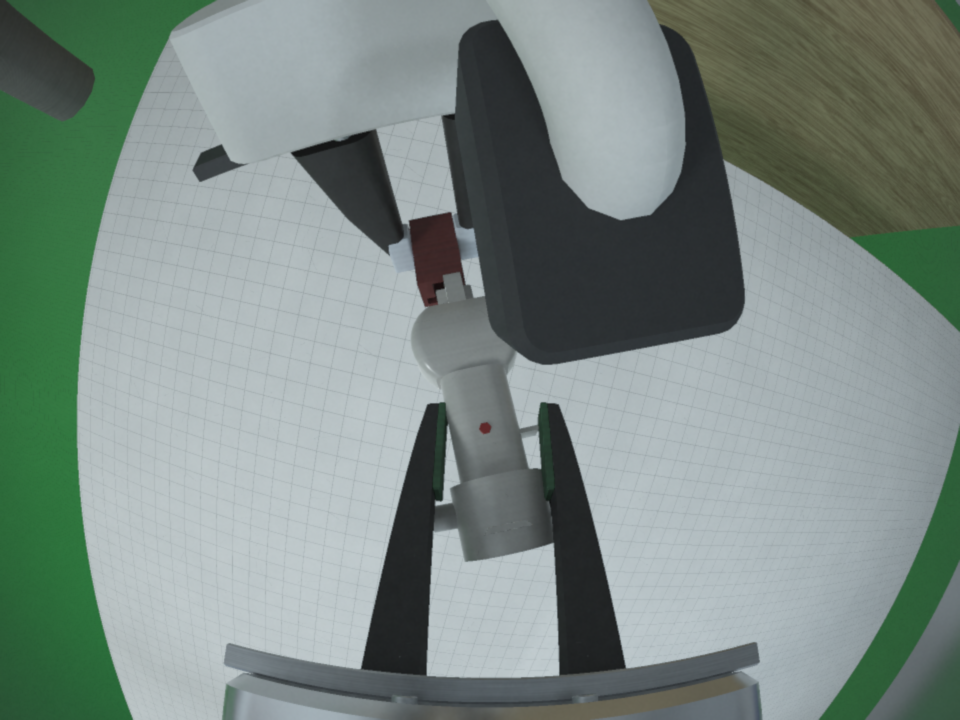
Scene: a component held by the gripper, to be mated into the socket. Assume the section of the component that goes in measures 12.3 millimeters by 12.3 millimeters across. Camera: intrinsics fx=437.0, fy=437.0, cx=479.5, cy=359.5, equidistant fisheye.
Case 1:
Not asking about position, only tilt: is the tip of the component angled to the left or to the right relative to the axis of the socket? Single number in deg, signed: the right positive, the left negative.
-1.3
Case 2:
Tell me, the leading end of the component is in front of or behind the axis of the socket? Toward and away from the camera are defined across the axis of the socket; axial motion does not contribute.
in front
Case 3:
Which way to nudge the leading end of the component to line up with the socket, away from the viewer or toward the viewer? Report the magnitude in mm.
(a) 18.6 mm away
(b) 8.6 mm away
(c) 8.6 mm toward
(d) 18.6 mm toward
b
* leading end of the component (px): (452, 283)
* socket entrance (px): (443, 291)
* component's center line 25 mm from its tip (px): (466, 348)
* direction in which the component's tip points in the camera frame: [-0.20, -0.90, 0.38]
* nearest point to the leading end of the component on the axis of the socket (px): (444, 297)
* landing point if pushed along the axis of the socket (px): (451, 277)
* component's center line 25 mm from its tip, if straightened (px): (464, 348)
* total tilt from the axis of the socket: 1.4°
